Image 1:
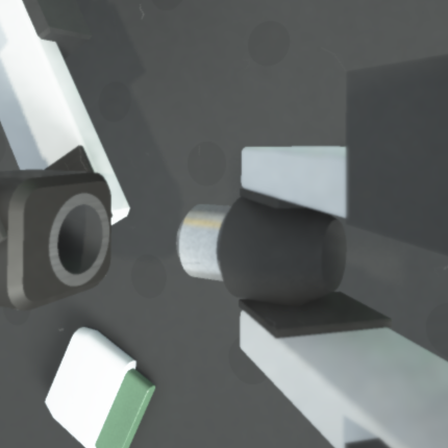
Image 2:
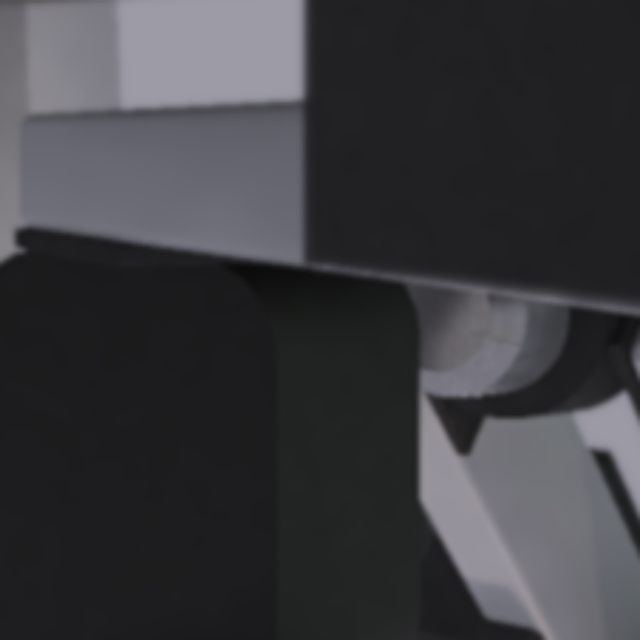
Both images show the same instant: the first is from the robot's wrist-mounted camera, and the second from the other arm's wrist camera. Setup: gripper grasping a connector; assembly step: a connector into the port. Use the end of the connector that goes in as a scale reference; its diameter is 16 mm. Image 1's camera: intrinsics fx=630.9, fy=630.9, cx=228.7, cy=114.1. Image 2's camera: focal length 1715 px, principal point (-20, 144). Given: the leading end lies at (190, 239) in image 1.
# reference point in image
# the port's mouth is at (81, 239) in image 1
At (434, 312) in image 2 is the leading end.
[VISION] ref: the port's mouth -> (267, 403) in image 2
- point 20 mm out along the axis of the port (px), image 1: (152, 246)
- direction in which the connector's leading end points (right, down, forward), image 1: [-0.87, 0.00, 0.50]
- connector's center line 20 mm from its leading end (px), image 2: (528, 310)
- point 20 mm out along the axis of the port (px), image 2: (388, 379)
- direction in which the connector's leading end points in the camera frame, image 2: [-0.68, -0.06, -0.73]
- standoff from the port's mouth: 2.6 cm
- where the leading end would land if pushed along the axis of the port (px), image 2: (281, 334)
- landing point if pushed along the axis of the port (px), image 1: (96, 229)
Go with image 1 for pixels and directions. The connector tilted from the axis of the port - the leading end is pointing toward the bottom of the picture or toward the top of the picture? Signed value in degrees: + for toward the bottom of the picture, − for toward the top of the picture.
-1
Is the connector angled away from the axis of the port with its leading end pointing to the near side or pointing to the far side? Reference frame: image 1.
far side
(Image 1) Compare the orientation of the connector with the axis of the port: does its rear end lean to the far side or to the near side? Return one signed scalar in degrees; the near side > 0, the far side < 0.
+3
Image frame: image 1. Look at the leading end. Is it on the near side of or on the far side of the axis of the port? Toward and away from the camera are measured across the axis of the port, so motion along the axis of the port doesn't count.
far side
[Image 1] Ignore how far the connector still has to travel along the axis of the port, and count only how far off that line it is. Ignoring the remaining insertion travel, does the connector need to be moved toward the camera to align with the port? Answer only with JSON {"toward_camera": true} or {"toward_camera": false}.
{"toward_camera": true}
